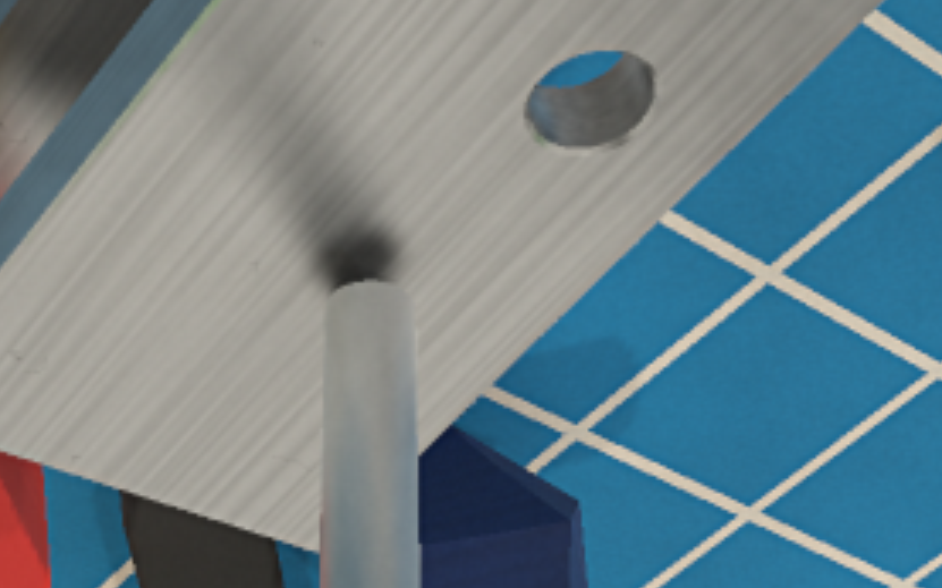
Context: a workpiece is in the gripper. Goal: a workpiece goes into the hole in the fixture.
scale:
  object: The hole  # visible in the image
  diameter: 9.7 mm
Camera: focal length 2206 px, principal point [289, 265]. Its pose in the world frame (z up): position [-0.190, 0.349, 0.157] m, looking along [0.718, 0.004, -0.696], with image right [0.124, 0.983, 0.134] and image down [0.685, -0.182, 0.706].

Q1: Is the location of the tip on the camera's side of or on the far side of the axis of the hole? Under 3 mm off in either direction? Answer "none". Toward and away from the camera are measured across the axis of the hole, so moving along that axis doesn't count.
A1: Far side

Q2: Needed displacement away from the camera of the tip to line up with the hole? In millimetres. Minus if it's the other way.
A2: -12.5
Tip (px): [369, 310]
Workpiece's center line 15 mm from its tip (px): [369, 463]

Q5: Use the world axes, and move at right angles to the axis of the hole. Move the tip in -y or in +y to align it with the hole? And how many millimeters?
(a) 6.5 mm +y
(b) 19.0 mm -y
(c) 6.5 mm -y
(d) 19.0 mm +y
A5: d
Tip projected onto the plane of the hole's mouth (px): [364, 286]
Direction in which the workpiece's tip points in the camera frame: [0.03, -0.75, 0.66]

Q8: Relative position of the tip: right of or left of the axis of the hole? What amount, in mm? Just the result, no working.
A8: 20.8 mm left

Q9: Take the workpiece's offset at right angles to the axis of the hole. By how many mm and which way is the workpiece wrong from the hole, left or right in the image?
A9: 20.8 mm left
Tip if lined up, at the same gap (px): [601, 128]

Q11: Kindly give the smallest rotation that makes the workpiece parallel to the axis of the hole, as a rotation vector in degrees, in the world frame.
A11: [-9, -2, 0]
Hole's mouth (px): [593, 104]
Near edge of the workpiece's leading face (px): [359, 281]

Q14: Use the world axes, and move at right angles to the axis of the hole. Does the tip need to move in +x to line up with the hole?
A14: No

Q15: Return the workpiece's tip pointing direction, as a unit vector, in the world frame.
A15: [-0.04, 0.16, -0.99]
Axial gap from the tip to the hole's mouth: 2.7 mm

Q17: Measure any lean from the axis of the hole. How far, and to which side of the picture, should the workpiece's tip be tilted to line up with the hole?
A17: 10° to the left

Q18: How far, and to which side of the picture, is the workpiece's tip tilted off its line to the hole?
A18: 10° to the right
